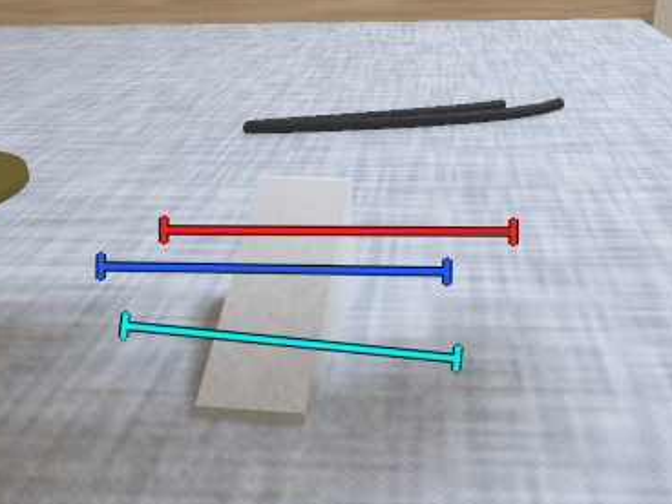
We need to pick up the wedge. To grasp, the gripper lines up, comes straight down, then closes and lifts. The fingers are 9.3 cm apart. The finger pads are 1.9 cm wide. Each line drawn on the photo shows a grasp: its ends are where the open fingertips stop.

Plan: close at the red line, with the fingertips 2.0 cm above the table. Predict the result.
It's held firmly, and lifts cleanly.
